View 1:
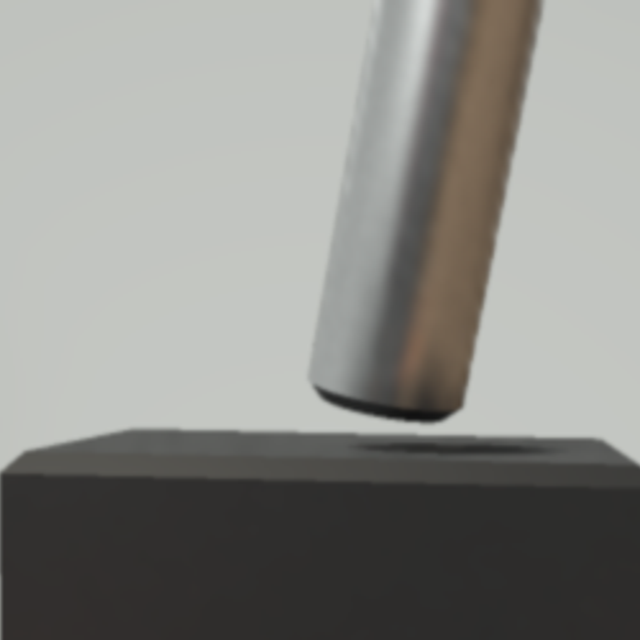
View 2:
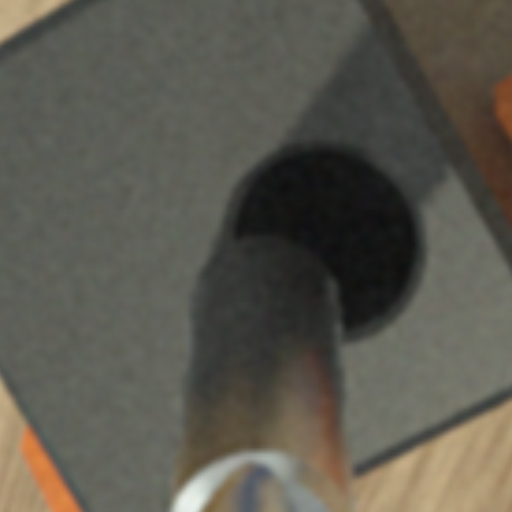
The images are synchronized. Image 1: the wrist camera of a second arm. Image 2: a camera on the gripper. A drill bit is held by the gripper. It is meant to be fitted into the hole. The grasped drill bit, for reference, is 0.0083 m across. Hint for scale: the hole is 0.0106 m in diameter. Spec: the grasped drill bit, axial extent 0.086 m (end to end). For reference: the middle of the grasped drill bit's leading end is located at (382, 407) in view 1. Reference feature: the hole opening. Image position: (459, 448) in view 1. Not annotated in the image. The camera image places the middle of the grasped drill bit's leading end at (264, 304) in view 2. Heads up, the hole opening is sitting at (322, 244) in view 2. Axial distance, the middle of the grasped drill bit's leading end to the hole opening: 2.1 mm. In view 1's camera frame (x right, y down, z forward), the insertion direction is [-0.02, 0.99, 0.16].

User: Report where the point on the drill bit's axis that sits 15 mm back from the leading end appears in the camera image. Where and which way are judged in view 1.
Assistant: (437, 113)

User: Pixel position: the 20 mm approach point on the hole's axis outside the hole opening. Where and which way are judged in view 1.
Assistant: (470, 55)

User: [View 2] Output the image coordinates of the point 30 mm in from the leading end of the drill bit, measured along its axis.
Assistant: (263, 481)

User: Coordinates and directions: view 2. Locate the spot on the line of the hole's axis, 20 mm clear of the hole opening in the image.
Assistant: (244, 334)

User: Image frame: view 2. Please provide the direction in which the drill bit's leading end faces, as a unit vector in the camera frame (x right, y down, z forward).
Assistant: [0.03, -0.39, 0.92]

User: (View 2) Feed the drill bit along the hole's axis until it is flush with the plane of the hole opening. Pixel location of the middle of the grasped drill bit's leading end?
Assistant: (272, 295)

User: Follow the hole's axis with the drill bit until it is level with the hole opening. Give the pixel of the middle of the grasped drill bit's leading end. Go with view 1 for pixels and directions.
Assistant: (381, 448)

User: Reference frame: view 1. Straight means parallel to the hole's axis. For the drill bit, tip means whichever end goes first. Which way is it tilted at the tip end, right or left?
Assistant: left

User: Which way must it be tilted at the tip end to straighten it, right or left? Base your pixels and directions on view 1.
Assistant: right

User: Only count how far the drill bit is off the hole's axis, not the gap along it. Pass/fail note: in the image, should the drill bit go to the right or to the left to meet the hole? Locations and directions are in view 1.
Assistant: To the right

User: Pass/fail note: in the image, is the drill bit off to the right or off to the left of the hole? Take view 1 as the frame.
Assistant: Off to the left

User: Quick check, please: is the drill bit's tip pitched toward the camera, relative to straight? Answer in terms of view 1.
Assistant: No

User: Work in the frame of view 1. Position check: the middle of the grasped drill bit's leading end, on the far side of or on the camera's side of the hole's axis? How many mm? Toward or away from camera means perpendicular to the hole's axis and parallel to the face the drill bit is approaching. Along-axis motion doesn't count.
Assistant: Camera's side, 1 mm
